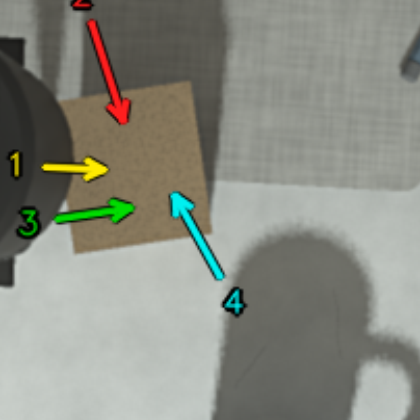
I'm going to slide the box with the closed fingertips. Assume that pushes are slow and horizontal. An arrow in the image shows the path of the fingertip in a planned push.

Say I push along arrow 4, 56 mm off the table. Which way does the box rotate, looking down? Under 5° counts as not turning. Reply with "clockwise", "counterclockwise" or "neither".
counterclockwise
